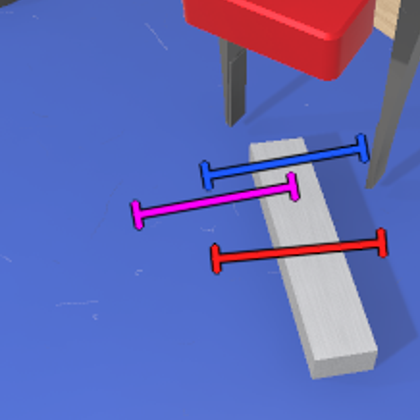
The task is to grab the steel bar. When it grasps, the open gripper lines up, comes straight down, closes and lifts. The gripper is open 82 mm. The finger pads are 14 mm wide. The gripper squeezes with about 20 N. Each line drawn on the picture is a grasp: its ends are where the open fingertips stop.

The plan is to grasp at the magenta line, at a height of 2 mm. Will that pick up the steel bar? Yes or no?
No
